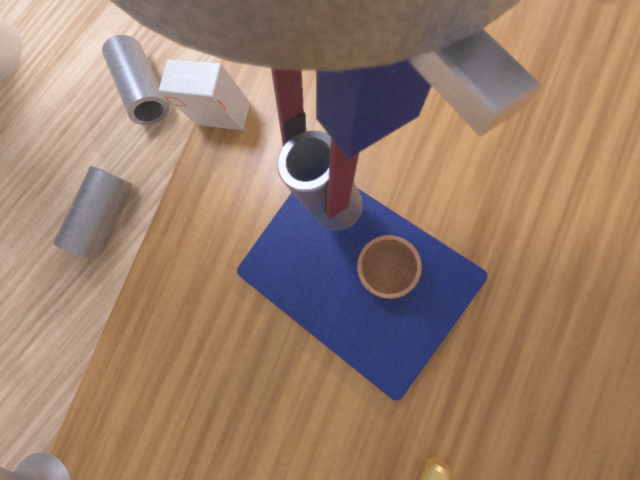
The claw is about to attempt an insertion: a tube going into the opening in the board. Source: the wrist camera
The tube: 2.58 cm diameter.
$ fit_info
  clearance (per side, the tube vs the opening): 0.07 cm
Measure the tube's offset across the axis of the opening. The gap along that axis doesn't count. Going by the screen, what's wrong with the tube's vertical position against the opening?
It's high
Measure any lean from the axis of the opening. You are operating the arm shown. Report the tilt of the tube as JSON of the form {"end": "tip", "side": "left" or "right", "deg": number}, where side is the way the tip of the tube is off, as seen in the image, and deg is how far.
{"end": "tip", "side": "right", "deg": 3}
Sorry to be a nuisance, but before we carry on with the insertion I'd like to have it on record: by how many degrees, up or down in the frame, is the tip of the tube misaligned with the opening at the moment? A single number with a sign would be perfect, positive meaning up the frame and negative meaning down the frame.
-6°
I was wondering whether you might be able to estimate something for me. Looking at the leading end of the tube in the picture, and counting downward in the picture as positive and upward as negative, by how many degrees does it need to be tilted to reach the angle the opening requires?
-6°
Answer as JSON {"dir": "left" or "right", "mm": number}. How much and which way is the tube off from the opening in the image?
{"dir": "left", "mm": 25}
